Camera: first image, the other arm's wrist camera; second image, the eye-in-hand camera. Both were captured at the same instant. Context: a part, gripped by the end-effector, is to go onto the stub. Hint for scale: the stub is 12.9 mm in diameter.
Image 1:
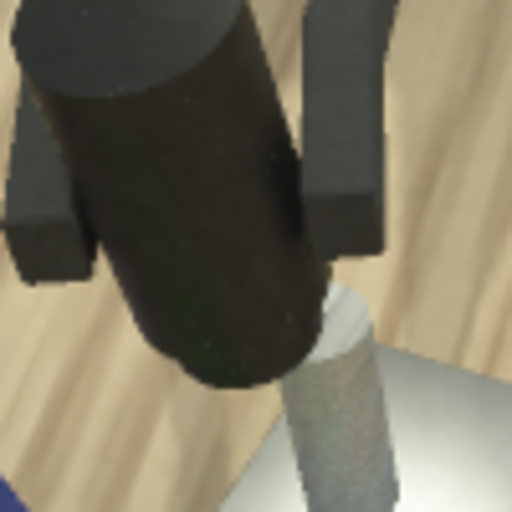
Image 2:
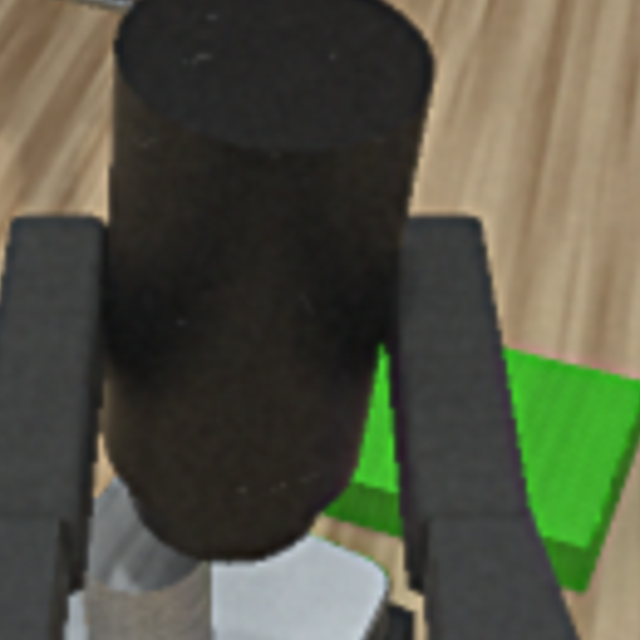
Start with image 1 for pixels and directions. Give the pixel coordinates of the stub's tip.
(317, 320)

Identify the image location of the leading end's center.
(248, 329)

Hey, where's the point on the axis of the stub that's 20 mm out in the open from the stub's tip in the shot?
(293, 200)

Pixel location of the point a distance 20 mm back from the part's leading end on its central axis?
(204, 215)

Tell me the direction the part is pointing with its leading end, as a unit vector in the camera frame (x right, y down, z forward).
[0.20, 0.52, 0.83]

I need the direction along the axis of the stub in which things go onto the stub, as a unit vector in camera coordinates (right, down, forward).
[0.12, 0.56, 0.82]

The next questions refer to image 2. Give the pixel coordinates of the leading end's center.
(226, 485)

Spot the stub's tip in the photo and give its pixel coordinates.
(142, 534)

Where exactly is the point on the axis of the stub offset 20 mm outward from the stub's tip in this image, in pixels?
(131, 395)

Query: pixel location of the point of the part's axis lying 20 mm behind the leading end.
(243, 336)

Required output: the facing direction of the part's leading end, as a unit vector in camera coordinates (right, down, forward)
[-0.08, 0.77, 0.64]

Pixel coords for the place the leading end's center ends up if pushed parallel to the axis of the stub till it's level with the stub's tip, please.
(226, 505)

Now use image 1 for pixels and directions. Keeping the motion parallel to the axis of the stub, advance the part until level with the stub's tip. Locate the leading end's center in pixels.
(252, 346)

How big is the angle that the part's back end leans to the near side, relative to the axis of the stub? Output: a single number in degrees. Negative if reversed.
1.4

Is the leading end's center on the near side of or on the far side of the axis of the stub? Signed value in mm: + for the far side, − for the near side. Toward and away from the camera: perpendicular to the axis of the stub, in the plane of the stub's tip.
-1.9

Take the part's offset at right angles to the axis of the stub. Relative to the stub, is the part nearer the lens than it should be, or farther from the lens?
Nearer

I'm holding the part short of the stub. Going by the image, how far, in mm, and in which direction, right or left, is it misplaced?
8.4 mm, left
